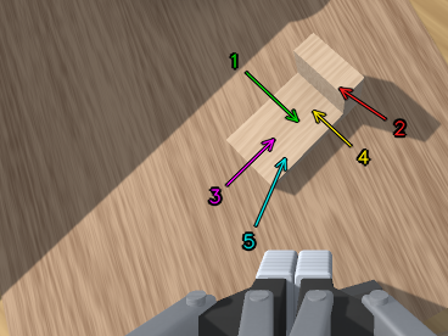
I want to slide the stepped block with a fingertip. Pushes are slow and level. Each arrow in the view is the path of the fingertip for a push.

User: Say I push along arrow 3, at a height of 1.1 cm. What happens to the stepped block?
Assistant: It slides along with almost no turn.
